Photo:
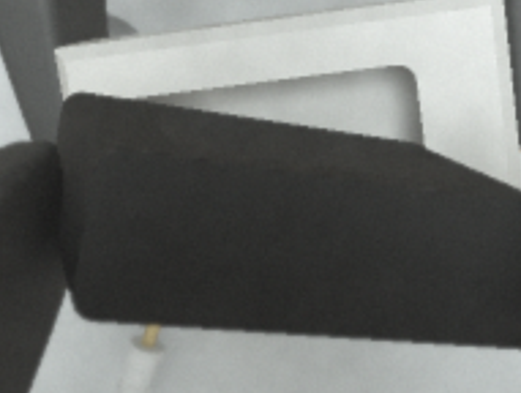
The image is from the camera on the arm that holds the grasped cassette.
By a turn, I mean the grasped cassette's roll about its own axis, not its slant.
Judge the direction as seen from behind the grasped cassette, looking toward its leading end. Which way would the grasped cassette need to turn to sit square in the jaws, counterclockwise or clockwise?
counterclockwise

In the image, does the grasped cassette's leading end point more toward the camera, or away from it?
away
